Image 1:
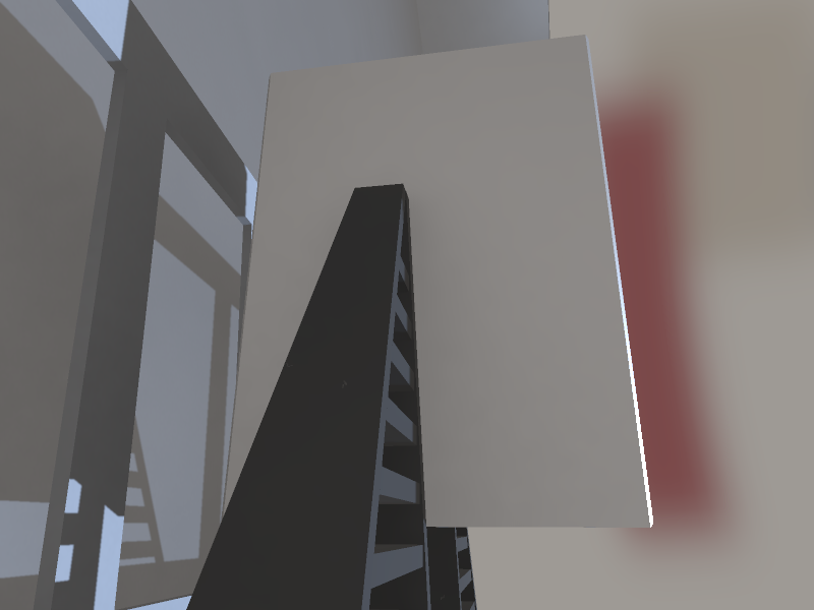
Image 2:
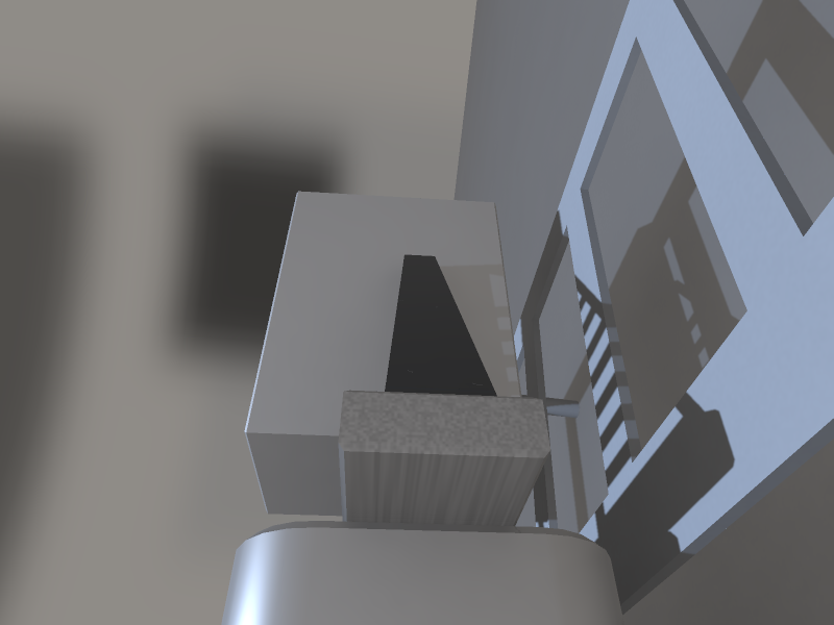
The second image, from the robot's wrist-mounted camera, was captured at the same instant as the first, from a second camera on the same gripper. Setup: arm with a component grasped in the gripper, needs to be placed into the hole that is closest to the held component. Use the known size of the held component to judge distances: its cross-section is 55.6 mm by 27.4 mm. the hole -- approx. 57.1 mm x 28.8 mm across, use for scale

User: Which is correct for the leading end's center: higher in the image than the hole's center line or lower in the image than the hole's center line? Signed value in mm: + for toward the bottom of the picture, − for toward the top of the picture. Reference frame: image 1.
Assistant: -6
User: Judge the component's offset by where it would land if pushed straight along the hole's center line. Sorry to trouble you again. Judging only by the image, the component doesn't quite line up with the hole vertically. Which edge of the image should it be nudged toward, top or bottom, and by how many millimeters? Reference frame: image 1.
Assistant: Bottom, 6 mm
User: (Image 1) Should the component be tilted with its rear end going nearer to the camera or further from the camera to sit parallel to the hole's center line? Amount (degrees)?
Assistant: Further, 3 degrees
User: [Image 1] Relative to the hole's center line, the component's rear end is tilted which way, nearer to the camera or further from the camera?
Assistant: Nearer
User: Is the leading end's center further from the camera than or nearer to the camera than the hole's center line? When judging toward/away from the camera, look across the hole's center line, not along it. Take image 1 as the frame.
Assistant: Further
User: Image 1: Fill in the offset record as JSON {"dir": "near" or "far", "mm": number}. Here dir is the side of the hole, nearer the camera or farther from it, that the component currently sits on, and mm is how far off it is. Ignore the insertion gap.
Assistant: {"dir": "far", "mm": 2}
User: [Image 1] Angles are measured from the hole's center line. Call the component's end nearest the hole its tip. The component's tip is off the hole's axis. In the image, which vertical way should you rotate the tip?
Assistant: Down
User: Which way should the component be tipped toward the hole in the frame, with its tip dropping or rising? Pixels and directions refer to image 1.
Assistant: dropping
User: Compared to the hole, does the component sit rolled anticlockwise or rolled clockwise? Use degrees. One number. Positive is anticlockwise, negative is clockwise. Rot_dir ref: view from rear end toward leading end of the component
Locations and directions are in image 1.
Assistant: 0
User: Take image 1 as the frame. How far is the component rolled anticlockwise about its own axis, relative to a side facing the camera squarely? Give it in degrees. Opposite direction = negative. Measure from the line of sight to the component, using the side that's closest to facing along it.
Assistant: -21
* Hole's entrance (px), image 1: (203, 360)
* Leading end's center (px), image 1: (289, 307)
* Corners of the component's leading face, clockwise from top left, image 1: (268, 73), (328, 184), (308, 526), (218, 526)
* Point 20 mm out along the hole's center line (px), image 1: (349, 346)
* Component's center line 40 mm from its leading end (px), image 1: (593, 290)
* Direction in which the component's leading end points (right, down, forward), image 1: [-0.99, 0.06, 0.16]
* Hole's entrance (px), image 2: (560, 383)
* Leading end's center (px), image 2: (496, 349)
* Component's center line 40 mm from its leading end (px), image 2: (286, 340)
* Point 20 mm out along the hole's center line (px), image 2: (453, 371)
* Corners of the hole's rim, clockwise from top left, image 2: (566, 224), (608, 494), (552, 568), (532, 319)
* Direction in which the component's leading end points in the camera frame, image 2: [1.00, 0.05, 0.05]
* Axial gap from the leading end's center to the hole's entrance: 12 mm
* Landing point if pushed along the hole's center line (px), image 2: (557, 356)
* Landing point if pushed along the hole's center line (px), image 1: (206, 316)
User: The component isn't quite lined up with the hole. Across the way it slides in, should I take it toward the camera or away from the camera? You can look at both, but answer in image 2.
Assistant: toward
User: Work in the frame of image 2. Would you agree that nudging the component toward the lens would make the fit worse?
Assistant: No
